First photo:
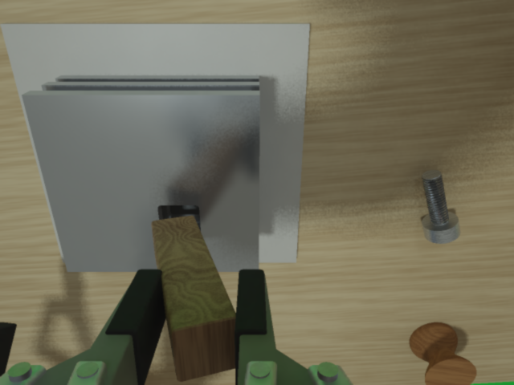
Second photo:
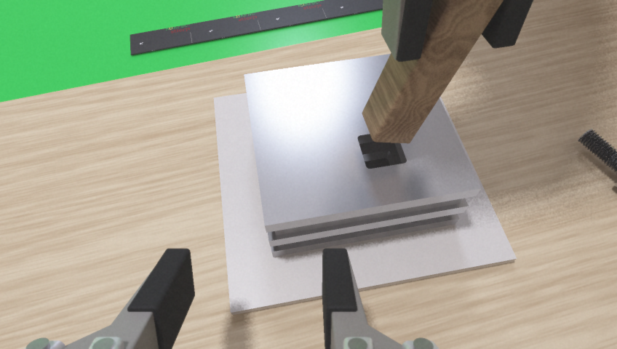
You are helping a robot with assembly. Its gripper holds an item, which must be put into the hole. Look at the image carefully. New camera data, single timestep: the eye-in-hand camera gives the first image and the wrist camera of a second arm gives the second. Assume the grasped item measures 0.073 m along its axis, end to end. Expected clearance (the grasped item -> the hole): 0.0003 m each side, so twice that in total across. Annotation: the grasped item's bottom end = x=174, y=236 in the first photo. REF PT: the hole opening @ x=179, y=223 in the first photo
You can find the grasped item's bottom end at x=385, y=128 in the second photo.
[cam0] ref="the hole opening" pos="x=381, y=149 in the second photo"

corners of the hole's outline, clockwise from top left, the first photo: x=157, y=205, x=199, y=205, x=201, y=240, x=161, y=240
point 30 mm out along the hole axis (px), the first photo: x=167, y=262
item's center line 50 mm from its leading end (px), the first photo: x=194, y=303
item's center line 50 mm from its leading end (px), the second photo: x=444, y=24
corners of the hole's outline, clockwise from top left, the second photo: x=356, y=135, x=395, y=129, x=407, y=162, x=366, y=169
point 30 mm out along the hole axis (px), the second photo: x=392, y=106
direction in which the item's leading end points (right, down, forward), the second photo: [-0.26, 0.63, 0.73]
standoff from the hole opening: 13.8 mm
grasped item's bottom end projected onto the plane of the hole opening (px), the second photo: x=380, y=146
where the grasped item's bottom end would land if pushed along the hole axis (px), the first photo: x=179, y=220

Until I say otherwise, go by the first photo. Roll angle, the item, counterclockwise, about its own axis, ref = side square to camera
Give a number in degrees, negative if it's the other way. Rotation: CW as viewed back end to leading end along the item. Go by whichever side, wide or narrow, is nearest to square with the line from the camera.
-9

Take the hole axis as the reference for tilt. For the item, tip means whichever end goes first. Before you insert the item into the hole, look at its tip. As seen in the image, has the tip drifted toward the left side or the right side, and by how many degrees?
The left side, 14 degrees

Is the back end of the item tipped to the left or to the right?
right

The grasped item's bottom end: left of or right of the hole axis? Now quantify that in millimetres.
left, 0.4 mm

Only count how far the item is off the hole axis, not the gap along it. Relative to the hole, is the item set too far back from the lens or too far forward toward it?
Too far forward toward the lens, 1.5 mm.

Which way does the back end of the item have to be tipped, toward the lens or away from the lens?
Away from the lens

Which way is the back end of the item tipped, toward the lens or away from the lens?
Toward the lens
